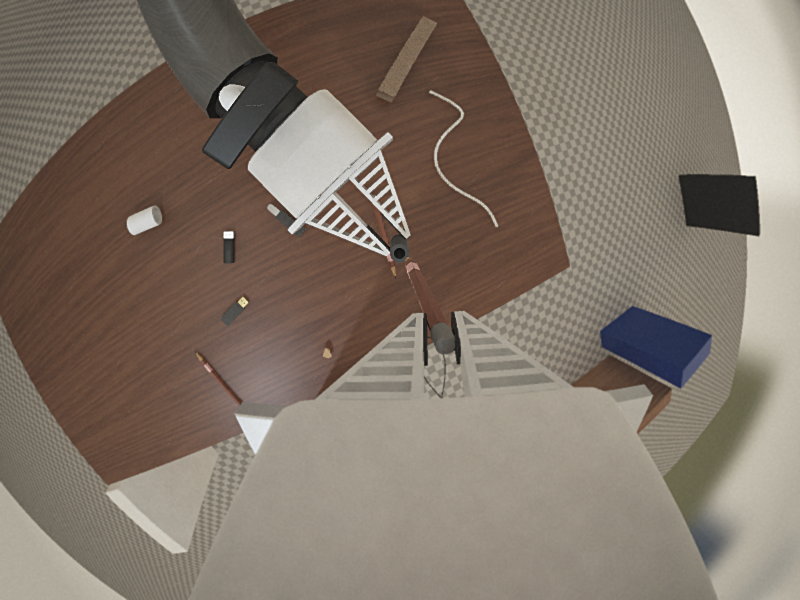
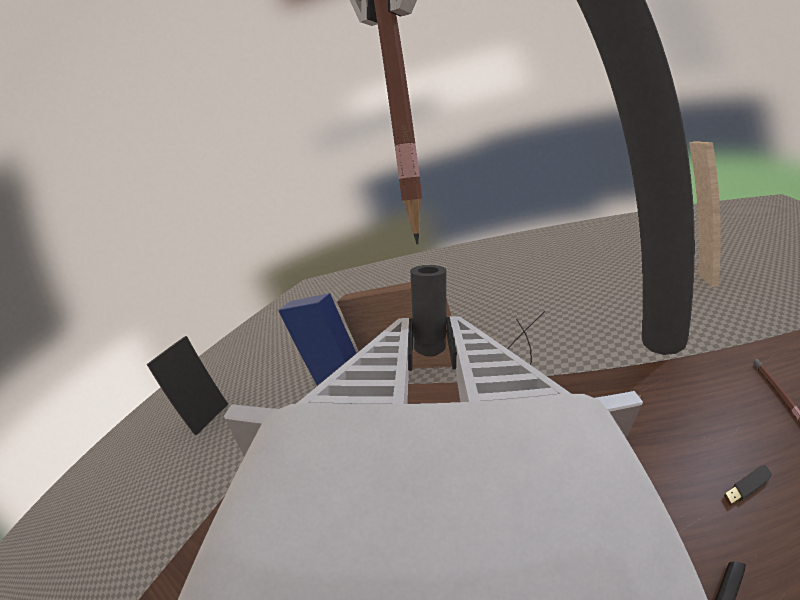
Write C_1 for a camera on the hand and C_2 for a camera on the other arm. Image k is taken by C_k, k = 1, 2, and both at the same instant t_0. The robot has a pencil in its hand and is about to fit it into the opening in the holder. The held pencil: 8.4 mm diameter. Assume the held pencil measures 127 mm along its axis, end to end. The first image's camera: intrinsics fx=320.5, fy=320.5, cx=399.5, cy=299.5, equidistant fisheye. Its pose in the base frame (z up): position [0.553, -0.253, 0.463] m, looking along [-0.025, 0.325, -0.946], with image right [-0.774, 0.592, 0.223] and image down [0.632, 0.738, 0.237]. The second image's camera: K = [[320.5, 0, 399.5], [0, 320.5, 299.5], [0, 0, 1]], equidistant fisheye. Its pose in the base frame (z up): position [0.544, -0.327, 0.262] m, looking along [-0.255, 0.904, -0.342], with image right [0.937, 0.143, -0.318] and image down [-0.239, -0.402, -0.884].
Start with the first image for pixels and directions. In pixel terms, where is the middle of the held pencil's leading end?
(406, 256)

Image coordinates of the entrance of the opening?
(399, 253)

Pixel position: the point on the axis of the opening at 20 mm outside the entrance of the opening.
(399, 260)

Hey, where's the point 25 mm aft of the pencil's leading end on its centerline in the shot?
(411, 266)

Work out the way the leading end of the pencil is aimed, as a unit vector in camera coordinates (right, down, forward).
[-0.10, -0.39, 0.92]

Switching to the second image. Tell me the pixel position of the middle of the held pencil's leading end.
(417, 244)

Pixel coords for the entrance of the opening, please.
(428, 270)

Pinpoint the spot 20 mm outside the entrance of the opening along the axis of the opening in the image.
(426, 222)

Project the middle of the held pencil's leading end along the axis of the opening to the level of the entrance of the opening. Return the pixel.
(418, 268)

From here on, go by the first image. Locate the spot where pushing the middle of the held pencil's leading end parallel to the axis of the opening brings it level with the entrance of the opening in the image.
(406, 253)

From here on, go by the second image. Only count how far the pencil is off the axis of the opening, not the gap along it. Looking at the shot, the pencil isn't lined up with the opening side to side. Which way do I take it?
Right

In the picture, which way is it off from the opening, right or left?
left

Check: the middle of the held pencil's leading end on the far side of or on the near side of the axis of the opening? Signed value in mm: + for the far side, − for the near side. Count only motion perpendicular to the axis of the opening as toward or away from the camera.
3.3

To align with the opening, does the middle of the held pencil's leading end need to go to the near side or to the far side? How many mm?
3.3 mm to the near side

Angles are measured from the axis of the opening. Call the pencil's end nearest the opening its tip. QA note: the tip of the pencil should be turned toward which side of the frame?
Left

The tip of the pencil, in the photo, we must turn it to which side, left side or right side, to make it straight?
left

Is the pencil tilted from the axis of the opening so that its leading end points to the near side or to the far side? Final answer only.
Near side

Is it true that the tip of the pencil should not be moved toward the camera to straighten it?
Yes

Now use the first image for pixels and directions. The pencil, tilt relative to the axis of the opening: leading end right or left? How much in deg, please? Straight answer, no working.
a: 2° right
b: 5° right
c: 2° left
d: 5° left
d

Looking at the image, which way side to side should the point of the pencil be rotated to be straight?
Right
